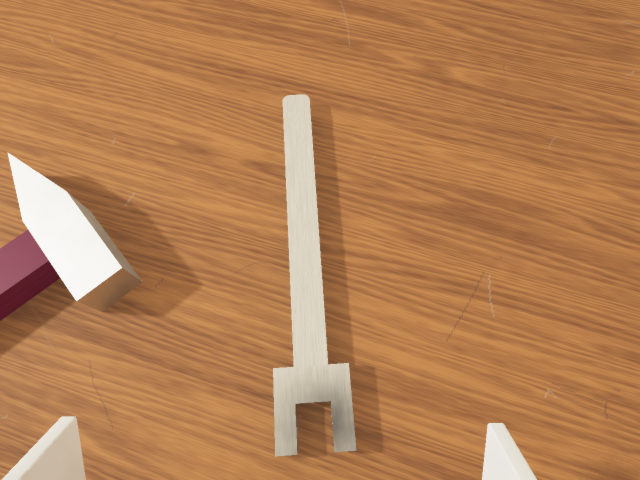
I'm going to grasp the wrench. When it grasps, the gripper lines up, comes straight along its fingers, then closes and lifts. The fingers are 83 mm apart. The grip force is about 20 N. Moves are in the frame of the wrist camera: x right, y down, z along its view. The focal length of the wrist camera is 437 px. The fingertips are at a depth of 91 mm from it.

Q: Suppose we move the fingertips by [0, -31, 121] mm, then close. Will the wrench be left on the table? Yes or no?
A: No
